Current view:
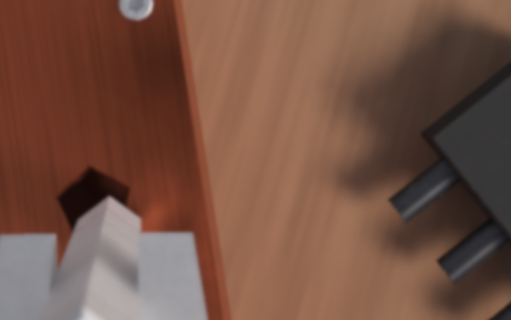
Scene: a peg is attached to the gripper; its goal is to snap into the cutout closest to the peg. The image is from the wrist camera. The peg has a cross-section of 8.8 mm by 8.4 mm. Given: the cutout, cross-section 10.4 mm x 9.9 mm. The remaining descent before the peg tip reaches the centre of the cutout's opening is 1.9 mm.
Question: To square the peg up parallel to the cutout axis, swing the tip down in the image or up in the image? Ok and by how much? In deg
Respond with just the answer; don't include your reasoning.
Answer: 0 degrees
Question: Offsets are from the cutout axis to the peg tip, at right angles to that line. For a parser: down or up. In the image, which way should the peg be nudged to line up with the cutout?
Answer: up
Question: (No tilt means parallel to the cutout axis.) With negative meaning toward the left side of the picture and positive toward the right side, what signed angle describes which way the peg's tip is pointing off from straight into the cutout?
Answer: -4°
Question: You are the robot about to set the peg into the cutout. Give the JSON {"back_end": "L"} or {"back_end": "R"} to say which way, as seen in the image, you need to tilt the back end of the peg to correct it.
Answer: {"back_end": "L"}
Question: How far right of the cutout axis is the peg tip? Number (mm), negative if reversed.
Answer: +2.6
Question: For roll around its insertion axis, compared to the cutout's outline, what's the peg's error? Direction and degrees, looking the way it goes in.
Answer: Clockwise 8°
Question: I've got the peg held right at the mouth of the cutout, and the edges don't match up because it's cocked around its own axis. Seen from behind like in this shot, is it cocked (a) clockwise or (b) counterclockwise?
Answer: a
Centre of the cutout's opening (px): (93, 205)
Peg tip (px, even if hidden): (109, 229)
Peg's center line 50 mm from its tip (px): (97, 293)
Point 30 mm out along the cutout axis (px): (64, 235)
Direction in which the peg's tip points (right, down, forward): [0.00, 0.14, 0.99]
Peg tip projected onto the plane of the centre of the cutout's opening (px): (111, 227)
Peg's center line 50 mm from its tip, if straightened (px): (60, 296)
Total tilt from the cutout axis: 4 degrees
